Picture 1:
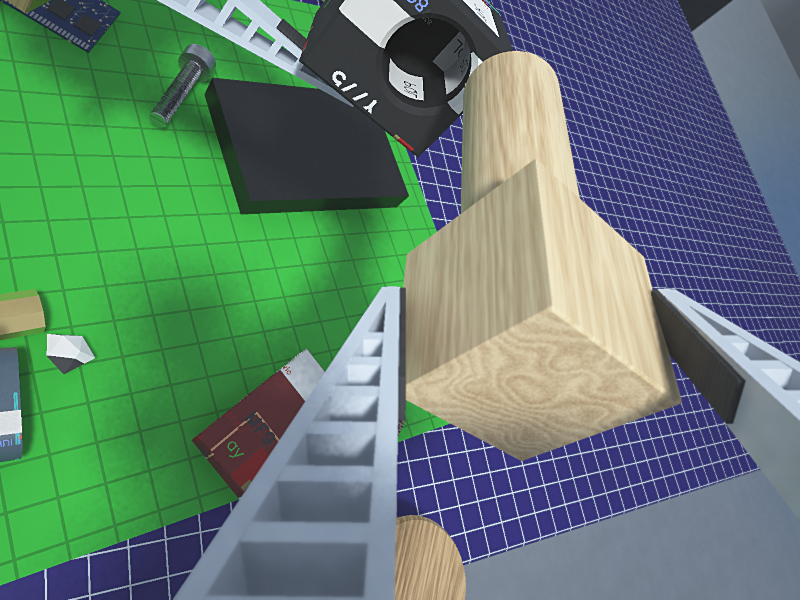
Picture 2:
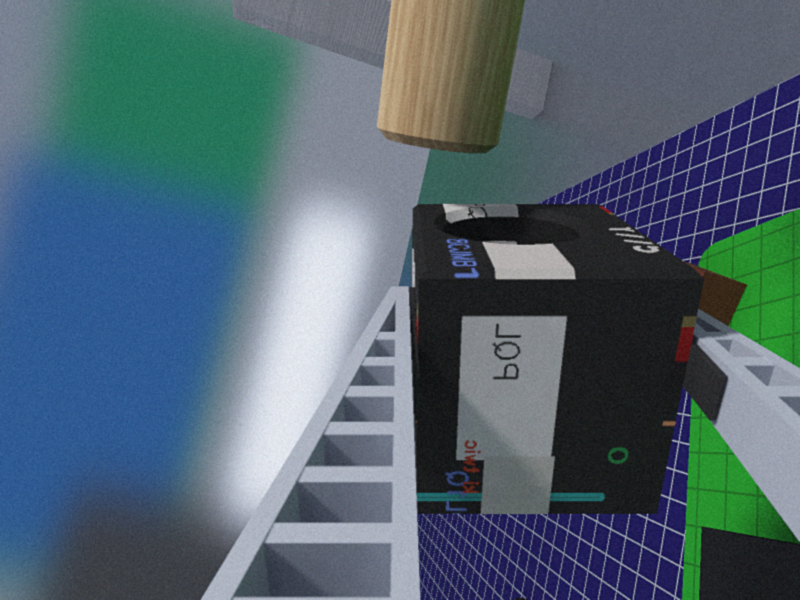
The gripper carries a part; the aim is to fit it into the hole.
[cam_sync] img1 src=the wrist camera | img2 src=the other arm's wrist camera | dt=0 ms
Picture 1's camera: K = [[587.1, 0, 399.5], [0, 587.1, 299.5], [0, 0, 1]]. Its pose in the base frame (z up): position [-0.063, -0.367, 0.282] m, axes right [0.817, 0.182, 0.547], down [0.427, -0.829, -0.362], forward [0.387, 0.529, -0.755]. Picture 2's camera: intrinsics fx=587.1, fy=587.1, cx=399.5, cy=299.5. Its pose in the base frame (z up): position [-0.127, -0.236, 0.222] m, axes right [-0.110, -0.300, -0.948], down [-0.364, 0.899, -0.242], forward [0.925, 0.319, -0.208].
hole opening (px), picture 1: (426, 67)
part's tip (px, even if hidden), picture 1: (510, 93)
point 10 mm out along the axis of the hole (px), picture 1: (427, 81)
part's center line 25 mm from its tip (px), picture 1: (514, 146)
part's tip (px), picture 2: (436, 144)
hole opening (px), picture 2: (510, 223)
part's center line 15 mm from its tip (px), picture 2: (447, 69)
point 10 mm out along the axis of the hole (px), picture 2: (514, 170)
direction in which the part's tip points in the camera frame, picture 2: [-0.13, 0.93, 0.34]
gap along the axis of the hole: 12.5 mm
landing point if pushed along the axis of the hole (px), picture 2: (434, 202)
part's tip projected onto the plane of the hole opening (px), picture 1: (504, 75)
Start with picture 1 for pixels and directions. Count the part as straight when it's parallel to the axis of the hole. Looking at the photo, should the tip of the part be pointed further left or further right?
It should be pointed further left.
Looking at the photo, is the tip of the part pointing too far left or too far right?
It's pointing too far right.
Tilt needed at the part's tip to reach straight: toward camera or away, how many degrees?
Away, 5.4°
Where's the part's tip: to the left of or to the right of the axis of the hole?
right
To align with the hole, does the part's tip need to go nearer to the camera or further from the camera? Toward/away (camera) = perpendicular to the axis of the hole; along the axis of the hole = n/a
nearer
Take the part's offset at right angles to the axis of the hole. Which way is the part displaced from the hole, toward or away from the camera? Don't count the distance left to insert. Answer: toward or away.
away
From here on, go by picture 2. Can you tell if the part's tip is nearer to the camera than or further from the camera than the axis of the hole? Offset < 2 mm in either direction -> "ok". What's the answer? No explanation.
further
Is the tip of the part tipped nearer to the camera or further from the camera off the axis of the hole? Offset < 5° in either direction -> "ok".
ok
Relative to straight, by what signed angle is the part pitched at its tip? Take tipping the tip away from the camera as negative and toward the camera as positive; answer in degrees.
+2.2°
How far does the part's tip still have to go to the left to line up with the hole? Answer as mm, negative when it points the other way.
-15.7
